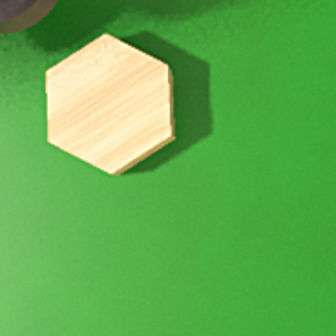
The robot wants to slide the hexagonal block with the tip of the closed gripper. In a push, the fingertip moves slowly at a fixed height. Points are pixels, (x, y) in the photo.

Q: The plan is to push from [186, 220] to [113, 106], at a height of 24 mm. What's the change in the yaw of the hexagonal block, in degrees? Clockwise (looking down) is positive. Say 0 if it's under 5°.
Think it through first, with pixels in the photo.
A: In the photo, it goes mostly up.
The center of mass is at [111, 105].
The push's line passes through the center of mass.
Pushing up, through the center of mass, slides it with almost no turn.
Answer: 0
